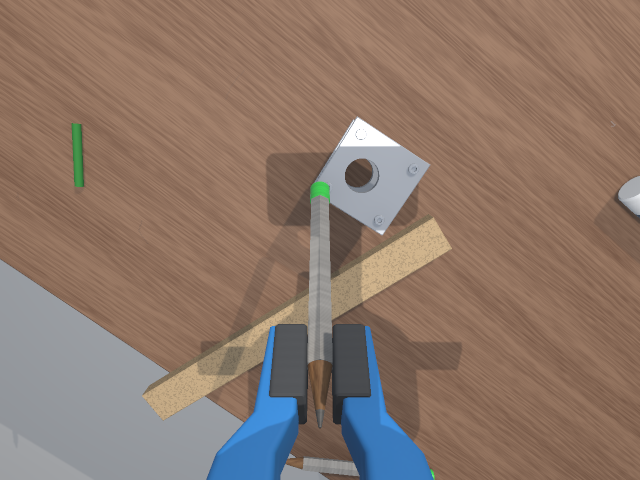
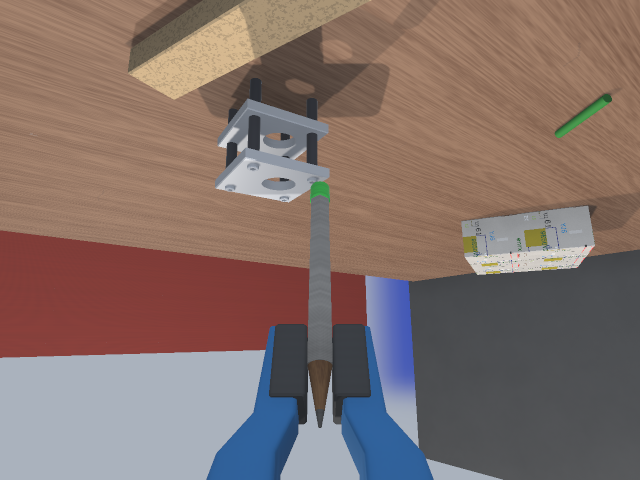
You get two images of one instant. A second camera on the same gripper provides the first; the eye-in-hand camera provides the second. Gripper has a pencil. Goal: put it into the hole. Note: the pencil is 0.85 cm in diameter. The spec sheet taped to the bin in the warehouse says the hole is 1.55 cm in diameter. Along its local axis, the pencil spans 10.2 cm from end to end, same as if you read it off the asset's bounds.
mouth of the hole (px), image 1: (362, 175)
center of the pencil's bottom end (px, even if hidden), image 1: (320, 187)
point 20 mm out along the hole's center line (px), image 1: (366, 179)
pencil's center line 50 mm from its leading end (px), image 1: (320, 274)
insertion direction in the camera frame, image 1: [0.01, -0.24, 0.97]
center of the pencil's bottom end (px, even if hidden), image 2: (319, 187)
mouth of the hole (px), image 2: (278, 184)
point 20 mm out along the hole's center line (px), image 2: (277, 226)
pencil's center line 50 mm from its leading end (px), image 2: (319, 274)
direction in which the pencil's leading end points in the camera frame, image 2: [0.00, -0.71, 0.71]
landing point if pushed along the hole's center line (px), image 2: (319, 179)
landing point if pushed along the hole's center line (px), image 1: (320, 186)
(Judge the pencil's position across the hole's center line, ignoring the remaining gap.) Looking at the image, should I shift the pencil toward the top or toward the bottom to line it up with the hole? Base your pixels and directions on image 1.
Shift it toward the top of the image.
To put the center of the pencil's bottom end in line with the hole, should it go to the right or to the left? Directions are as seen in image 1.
right
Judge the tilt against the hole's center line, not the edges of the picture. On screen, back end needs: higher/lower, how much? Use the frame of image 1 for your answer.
Higher, 31°
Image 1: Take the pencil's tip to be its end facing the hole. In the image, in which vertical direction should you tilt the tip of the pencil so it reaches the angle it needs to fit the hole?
Down
